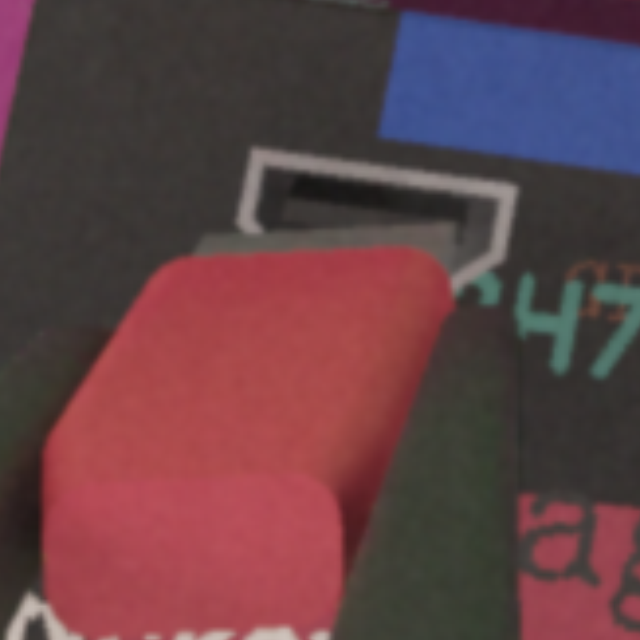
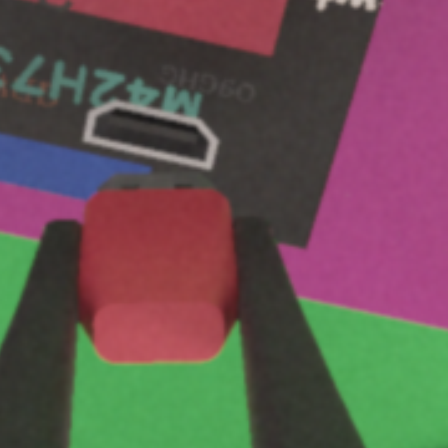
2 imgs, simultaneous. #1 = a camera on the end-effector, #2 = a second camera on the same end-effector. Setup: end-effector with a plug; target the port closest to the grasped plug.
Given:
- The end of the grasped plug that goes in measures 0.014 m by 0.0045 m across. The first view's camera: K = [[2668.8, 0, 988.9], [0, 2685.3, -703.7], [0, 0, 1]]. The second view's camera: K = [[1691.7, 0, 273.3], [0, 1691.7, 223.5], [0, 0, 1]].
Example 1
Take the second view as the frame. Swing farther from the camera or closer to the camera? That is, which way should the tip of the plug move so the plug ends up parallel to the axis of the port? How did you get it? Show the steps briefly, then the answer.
If it were straight, the plug would be seen about 35° from end-on
It's seen about 25° from end-on
Its back end leans 35 - 25 = 10° closer to the camera, so its tip points farther from the camera
Final answer: Closer
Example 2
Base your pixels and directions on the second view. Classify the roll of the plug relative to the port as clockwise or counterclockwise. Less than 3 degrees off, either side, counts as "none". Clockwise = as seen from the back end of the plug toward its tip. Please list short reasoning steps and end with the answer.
Across its tip, its midline runs from (97, 189) to (215, 188)
Matched to the port, that would run from (98, 178) to (214, 199)
So it's rolled about 12° counterclockwise
Final answer: Counterclockwise
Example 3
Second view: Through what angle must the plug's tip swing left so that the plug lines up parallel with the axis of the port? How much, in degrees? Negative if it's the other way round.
-5
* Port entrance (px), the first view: (374, 224)
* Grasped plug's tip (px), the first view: (331, 266)
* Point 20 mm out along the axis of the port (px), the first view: (357, 295)
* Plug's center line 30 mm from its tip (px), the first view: (214, 512)
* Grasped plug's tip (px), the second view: (156, 189)
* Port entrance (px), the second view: (152, 132)
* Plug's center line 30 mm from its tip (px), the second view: (158, 312)
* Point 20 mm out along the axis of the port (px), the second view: (133, 224)
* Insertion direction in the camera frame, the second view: [0.05, -0.57, 0.82]
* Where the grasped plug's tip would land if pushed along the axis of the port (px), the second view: (167, 134)
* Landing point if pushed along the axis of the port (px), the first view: (343, 225)
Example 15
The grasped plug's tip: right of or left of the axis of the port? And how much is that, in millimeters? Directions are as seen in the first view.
Left, 1.9 mm
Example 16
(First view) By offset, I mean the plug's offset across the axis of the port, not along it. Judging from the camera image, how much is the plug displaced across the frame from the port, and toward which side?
1.9 mm toward the left
